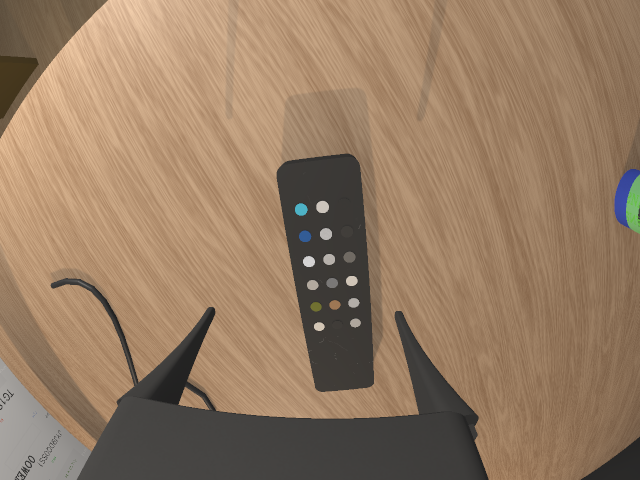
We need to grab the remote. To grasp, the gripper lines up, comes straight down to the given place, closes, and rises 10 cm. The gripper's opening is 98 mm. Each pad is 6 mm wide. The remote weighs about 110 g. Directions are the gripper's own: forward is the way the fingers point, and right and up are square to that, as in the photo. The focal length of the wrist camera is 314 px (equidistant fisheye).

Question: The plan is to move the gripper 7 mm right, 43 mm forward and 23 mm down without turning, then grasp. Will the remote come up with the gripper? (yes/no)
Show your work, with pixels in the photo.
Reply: Open fingertips: (247, 304) and (388, 306)
Their height above the table: 5 mm
Way in: clear.
The fingers overlap it by 14 mm from their tips.
Width at the pads: 45 mm
Once gripped, the pads press on it head-on.
Weight: about 110 g
Center of mass: (333, 292), 15 mm horizontally from the middle of where it's gripped
The pads can hold that.
Answer: yes

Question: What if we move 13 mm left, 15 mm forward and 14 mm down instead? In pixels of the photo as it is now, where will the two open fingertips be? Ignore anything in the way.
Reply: (205, 314) and (365, 319)

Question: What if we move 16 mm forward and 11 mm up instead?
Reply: (220, 278) and (391, 281)

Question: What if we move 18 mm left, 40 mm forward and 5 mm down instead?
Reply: (208, 282) and (355, 285)

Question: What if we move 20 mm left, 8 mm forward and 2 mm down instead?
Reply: (188, 303) and (356, 309)

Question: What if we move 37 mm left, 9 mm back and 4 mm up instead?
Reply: (149, 308) and (325, 318)

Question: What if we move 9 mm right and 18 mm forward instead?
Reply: (239, 294) and (404, 296)

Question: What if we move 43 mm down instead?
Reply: (226, 367) and (385, 371)
